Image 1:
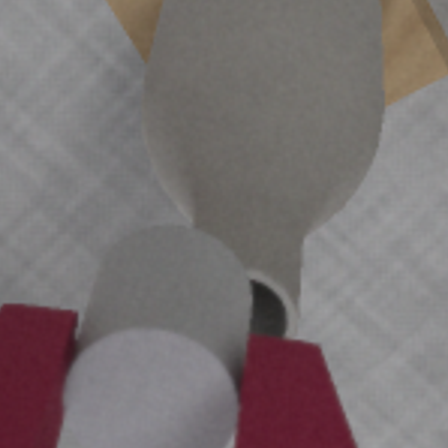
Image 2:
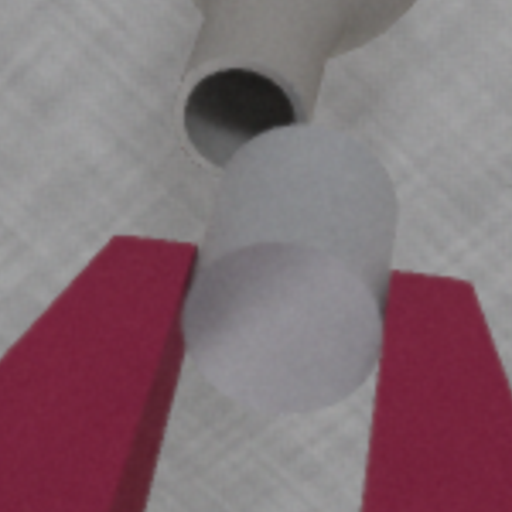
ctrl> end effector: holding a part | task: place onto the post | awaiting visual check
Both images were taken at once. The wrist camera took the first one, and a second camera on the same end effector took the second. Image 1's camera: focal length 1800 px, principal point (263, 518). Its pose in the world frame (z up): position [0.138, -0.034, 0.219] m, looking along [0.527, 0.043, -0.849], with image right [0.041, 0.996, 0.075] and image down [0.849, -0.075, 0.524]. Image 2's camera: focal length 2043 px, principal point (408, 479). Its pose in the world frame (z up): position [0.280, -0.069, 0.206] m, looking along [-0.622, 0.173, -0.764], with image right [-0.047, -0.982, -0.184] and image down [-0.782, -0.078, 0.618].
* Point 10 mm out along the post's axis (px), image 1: (233, 379)
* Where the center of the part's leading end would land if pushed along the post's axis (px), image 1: (177, 271)
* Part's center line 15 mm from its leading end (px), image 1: (154, 386)
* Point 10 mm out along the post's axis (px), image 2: (220, 182)
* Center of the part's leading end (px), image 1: (173, 295)
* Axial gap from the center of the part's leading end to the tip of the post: 0.004 m
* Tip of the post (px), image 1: (239, 320)
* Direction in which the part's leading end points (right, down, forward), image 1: [0.05, -0.58, 0.81]
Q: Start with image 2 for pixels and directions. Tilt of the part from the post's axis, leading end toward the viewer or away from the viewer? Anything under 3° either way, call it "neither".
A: neither
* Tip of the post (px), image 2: (239, 121)
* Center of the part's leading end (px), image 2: (307, 206)
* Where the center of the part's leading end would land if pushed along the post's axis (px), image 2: (313, 180)
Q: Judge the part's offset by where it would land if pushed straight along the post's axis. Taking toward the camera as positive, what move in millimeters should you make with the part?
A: 3 mm
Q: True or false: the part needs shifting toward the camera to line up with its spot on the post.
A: True
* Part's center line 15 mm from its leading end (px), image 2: (286, 309)
